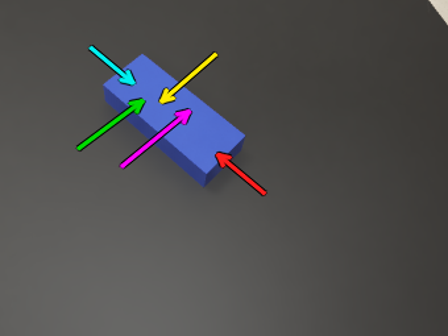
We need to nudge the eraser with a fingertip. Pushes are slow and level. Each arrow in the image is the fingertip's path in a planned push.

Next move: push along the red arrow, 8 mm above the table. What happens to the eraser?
It slides along with almost no turn.
